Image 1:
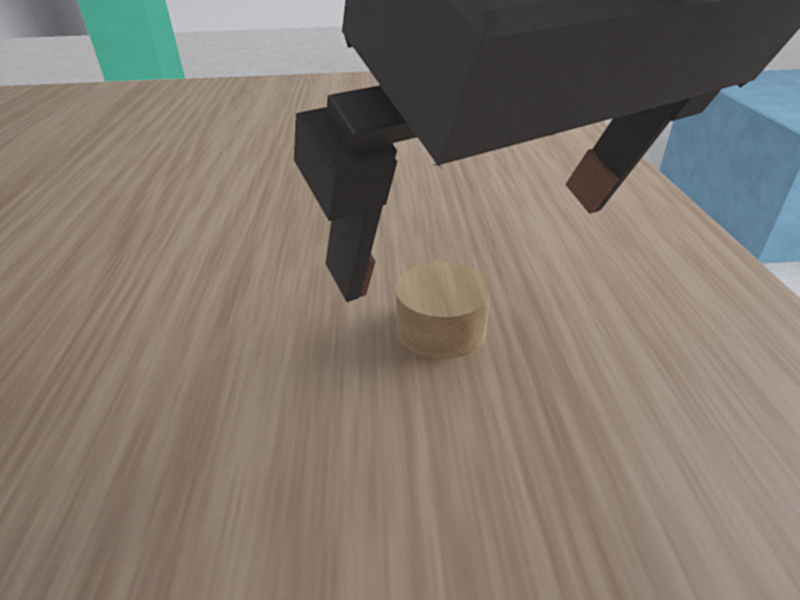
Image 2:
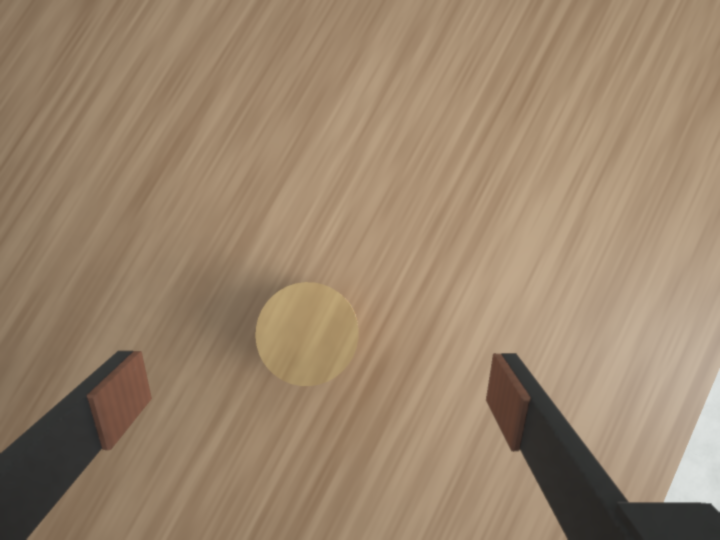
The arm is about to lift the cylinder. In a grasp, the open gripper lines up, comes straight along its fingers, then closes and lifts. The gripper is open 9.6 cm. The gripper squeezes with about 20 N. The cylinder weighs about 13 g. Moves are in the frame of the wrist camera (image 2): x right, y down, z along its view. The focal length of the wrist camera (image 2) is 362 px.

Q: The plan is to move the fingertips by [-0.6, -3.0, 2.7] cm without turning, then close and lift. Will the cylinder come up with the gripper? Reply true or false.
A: false

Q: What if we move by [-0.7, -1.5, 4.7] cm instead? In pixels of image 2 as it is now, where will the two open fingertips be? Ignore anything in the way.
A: [197, 305] and [430, 307]

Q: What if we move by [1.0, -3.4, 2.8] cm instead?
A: [222, 257] and [489, 259]

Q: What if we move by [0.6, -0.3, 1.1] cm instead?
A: [186, 353] and [494, 355]
